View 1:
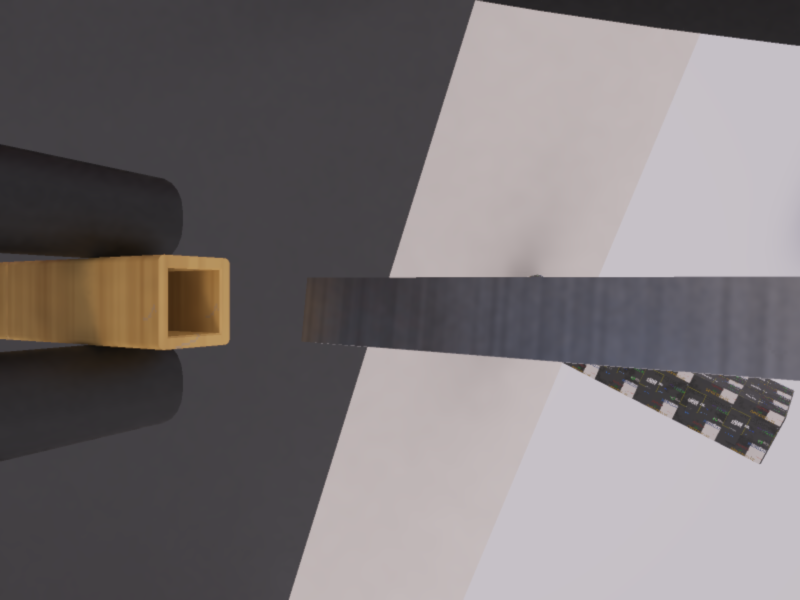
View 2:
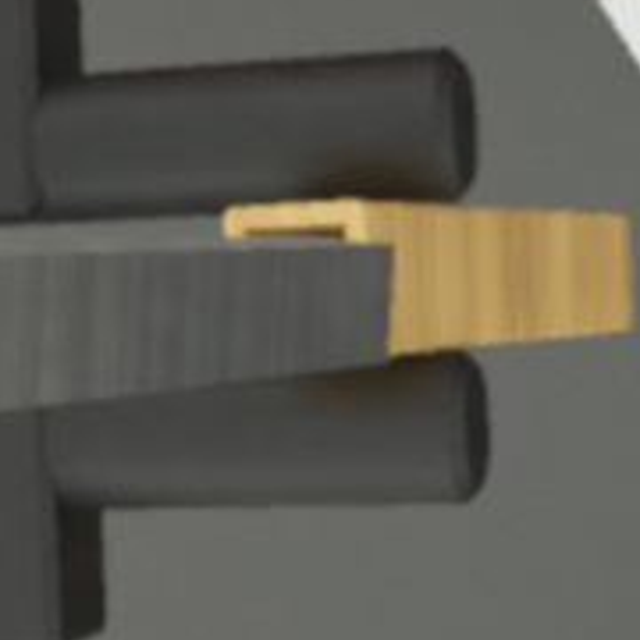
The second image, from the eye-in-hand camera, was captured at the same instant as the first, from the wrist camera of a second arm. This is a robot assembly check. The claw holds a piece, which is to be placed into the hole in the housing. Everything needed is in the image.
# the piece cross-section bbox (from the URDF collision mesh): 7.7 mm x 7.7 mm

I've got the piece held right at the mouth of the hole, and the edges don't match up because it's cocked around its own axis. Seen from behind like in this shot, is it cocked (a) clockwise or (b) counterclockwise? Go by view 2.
a
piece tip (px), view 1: (324, 312)
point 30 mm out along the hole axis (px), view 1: (403, 303)
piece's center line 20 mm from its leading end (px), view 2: (179, 309)

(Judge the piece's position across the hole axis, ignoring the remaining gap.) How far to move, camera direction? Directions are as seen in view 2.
9 mm away from the camera.
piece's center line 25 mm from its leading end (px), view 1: (504, 319)
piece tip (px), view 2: (341, 298)
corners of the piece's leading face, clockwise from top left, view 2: (294, 235), (397, 243), (390, 362), (287, 351)
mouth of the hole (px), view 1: (196, 301)
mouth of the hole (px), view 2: (296, 281)

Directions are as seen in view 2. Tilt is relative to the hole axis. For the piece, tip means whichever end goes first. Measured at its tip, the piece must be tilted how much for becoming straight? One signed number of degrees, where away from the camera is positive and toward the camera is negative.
+5°

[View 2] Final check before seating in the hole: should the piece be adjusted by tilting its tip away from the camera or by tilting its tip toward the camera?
It should be adjusted by tilting its tip 5° away from the camera.
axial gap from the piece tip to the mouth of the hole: 13 mm
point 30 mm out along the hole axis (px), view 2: (90, 286)
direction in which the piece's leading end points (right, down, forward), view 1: [-0.80, -0.01, 0.60]
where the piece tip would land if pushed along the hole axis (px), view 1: (249, 310)

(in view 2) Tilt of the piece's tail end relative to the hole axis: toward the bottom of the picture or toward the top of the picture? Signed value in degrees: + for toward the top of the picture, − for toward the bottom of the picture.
-1
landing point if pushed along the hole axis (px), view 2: (414, 295)

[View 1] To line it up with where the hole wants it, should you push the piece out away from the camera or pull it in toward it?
Pull in

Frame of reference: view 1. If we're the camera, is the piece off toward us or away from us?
away from us
